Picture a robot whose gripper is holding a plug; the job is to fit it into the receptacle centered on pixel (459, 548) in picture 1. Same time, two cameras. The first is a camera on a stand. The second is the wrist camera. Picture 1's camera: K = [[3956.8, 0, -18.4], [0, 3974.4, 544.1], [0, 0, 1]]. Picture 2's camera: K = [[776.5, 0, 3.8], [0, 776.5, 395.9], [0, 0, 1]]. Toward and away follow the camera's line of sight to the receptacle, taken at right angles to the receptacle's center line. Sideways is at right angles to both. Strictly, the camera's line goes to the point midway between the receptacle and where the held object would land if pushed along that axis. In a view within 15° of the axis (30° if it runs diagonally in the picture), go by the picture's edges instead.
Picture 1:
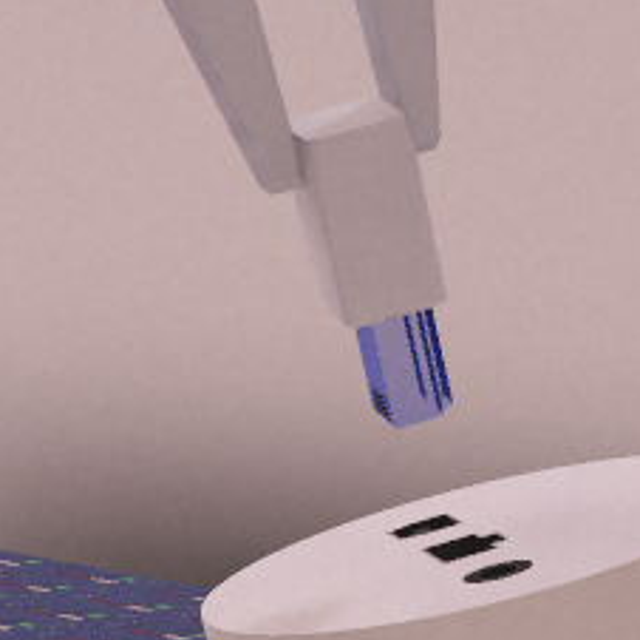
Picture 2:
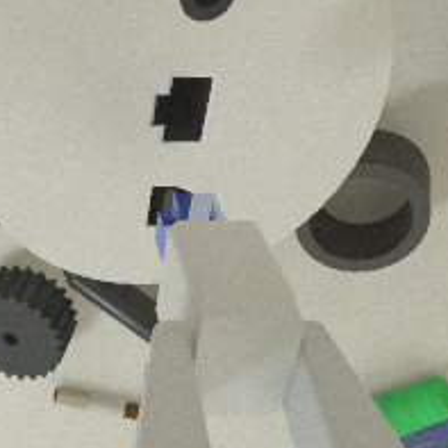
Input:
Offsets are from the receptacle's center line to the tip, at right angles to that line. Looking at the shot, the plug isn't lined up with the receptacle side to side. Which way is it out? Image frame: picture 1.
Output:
Left
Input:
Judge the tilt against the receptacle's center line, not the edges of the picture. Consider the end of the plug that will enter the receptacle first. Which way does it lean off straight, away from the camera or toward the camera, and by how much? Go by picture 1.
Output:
Away from the camera, 6°
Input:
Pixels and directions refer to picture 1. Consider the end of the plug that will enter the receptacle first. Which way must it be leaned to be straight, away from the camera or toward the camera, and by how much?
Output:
Toward the camera, 6°
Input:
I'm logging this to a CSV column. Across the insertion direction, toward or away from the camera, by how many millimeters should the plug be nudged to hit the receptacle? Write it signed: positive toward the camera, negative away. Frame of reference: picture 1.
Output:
11.9
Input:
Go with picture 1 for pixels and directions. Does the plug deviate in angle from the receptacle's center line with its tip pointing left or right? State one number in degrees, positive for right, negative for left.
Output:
-1
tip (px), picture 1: (408, 413)
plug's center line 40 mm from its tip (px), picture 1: (341, 118)
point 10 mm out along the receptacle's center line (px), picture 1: (440, 474)
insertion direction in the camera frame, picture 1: [0.26, 0.95, 0.17]
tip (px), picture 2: (188, 224)
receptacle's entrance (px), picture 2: (186, 110)
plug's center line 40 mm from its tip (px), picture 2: (242, 368)
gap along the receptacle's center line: 16.6 mm
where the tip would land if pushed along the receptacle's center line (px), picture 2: (174, 172)
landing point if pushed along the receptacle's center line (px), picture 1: (439, 534)
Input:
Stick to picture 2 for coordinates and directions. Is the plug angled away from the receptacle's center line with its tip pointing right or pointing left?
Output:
left
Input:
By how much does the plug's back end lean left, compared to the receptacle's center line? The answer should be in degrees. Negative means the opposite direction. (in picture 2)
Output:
-3
